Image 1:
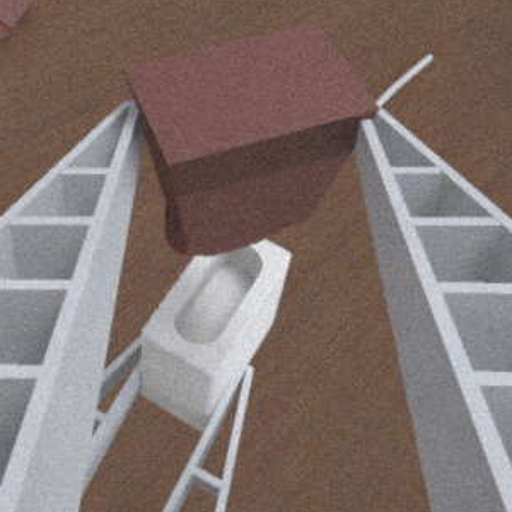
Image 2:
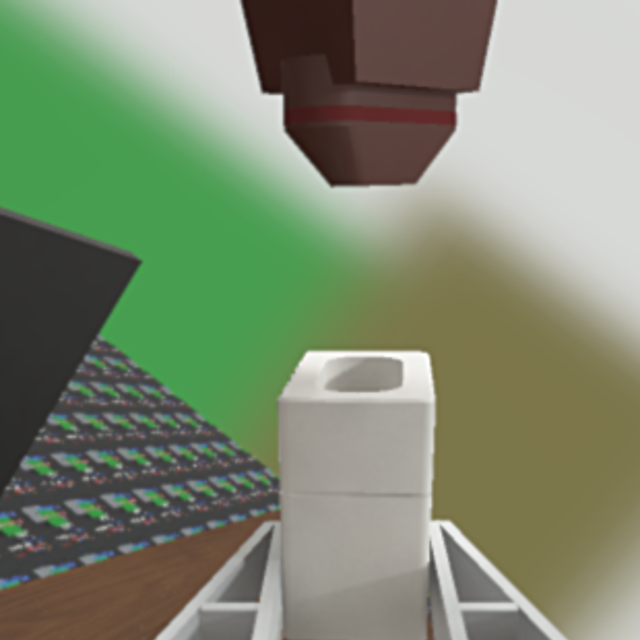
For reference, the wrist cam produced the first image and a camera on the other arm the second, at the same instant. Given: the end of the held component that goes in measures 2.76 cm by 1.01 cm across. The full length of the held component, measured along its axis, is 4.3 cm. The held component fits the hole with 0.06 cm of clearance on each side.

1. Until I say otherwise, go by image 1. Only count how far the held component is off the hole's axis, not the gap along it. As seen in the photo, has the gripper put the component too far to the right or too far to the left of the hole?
It has put it too far to the right.
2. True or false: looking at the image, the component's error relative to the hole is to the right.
True
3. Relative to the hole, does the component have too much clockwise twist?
Yes.
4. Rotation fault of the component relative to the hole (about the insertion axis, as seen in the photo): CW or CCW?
CW
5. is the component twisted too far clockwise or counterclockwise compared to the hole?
clockwise
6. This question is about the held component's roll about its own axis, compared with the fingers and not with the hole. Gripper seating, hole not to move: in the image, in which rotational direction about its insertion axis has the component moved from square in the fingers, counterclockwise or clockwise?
Counterclockwise
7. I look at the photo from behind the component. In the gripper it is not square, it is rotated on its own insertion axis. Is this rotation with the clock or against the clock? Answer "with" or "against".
against
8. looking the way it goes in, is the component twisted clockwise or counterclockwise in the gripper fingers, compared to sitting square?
counterclockwise
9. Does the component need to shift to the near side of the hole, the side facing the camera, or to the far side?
far
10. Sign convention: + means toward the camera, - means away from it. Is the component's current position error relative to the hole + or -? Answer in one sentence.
The error is +.
